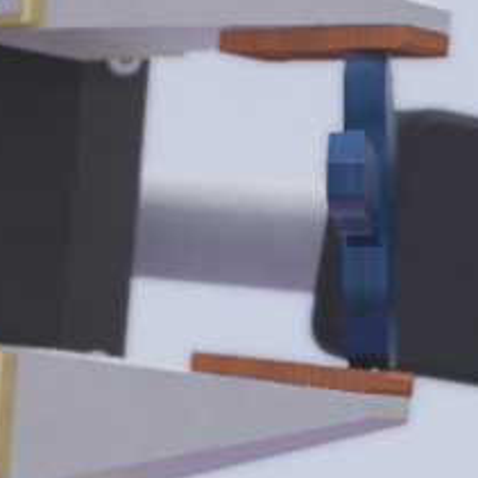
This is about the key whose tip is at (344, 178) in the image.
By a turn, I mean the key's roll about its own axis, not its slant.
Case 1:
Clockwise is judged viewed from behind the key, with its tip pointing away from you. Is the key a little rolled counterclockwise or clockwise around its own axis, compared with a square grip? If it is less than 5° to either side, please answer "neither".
Clockwise
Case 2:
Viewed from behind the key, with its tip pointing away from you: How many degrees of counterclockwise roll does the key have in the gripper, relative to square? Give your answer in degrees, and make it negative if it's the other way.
-6
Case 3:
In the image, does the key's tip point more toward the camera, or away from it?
Toward
